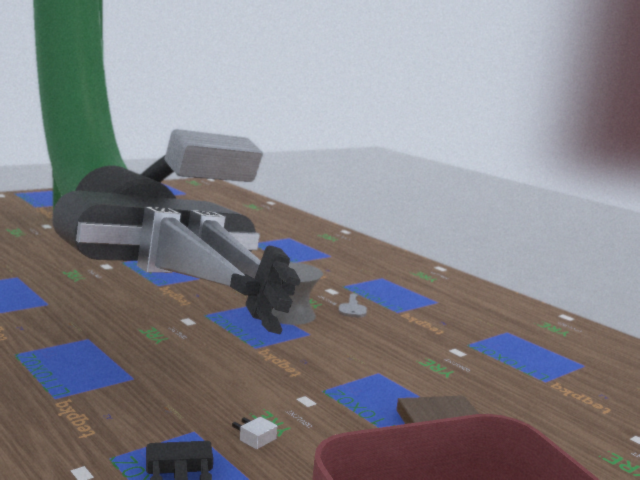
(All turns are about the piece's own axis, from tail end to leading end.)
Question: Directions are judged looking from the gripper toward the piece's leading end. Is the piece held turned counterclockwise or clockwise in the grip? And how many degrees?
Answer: Counterclockwise, 8.5 deg
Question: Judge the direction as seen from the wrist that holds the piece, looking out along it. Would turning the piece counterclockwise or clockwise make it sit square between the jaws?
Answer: Clockwise
